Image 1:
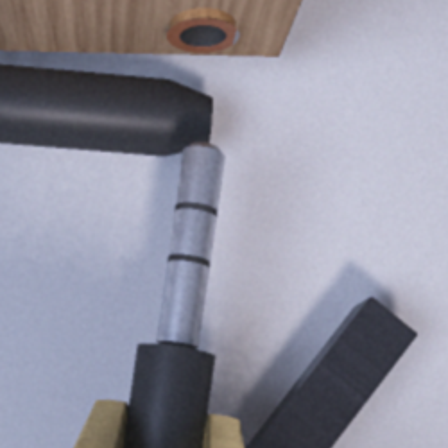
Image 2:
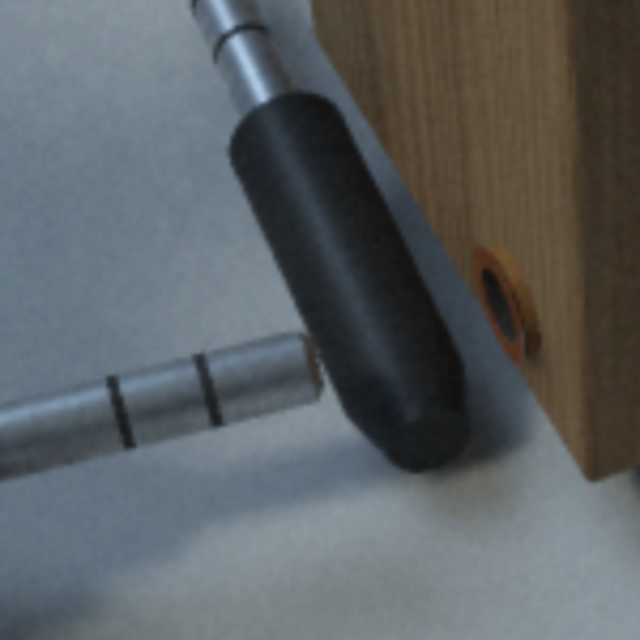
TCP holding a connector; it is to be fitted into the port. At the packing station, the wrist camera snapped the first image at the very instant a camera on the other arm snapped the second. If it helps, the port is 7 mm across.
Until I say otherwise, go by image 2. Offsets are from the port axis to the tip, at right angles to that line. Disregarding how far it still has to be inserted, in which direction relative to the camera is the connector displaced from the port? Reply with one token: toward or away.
toward
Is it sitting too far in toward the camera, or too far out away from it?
Too far in toward the camera
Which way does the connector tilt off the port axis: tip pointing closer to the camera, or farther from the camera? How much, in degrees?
7° closer
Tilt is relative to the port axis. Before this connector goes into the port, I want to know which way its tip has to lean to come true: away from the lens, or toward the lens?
Away from the lens
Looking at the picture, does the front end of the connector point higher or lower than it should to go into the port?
lower
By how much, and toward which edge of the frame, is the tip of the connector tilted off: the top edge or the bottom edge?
6° toward the bottom edge
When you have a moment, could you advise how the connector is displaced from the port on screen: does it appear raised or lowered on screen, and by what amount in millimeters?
Raised, 0.7 mm
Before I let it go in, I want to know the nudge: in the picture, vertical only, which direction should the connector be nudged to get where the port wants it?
Down
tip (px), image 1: [205, 147]
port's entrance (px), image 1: [202, 36]
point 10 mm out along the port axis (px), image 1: [204, 104]
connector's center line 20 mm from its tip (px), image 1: [186, 283]
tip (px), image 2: [317, 363]
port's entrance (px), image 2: [499, 305]
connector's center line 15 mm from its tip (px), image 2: [144, 406]
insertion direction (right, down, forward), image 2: [0.91, -0.37, 0.20]
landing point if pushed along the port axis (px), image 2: [498, 296]
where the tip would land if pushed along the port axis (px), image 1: [203, 32]
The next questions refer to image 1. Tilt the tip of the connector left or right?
Left
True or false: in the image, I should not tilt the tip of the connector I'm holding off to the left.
False
